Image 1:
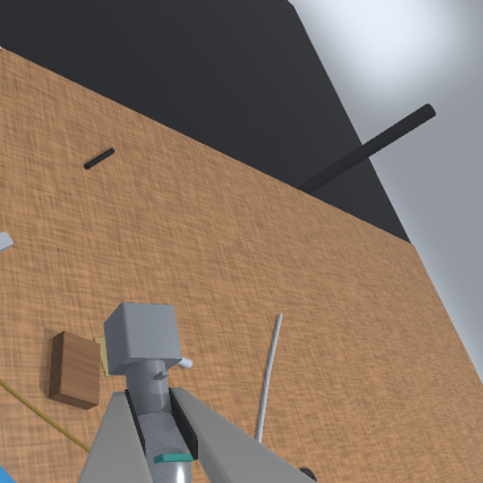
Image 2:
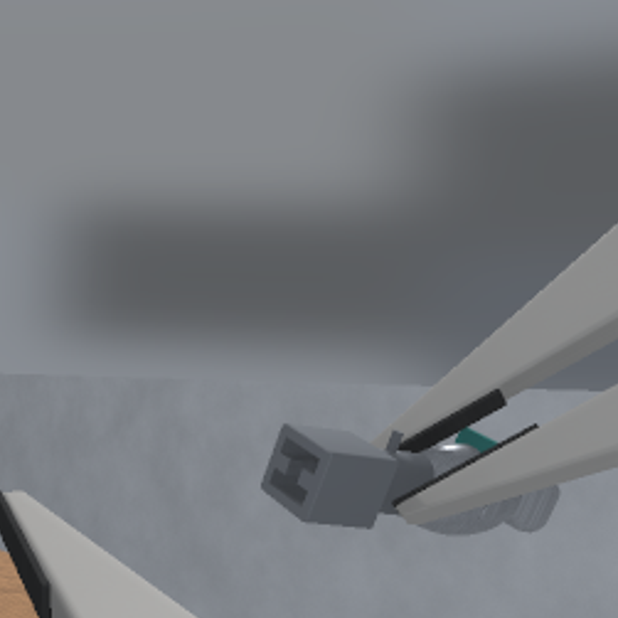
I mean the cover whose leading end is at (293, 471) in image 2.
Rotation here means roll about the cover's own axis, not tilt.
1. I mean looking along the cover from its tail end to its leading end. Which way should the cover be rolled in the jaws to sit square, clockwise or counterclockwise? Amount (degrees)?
18° counterclockwise
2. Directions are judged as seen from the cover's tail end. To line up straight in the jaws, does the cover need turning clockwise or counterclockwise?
counterclockwise
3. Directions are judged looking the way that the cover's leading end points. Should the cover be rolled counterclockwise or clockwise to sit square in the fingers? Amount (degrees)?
18° counterclockwise
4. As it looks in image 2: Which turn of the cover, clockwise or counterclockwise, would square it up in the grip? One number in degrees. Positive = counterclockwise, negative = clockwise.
-18
